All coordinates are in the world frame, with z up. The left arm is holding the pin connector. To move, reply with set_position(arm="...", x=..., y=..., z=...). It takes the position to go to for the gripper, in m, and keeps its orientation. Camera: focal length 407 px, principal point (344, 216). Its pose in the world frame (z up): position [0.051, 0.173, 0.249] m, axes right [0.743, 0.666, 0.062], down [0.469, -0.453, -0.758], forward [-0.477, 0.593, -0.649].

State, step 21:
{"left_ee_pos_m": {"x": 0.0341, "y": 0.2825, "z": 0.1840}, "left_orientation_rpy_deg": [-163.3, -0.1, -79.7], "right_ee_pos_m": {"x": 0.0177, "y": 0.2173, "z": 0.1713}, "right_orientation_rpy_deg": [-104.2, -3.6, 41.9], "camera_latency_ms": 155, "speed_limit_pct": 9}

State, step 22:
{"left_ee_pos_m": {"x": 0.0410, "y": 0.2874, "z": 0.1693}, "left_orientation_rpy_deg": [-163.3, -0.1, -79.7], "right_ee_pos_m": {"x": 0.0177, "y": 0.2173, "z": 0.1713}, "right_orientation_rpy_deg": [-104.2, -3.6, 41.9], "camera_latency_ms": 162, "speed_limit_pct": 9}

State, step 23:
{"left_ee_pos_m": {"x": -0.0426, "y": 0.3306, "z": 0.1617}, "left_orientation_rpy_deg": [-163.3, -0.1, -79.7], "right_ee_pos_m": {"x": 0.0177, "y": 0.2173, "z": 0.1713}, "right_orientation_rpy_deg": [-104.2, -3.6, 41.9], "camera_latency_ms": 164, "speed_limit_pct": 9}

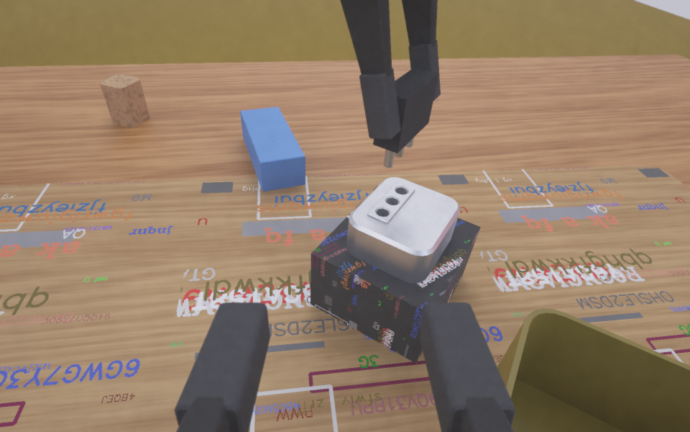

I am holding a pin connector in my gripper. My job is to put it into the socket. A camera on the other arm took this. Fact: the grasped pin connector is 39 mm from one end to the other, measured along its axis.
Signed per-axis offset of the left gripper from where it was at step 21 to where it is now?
{"x": -0.0767, "y": 0.0481, "z": -0.0223}

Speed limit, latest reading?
9%

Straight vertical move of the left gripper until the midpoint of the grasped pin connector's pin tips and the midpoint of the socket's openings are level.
set_position(arm="left", x=-0.0426, y=0.3306, z=0.1319)

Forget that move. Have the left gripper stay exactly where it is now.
set_position(arm="left", x=-0.0426, y=0.3306, z=0.1617)
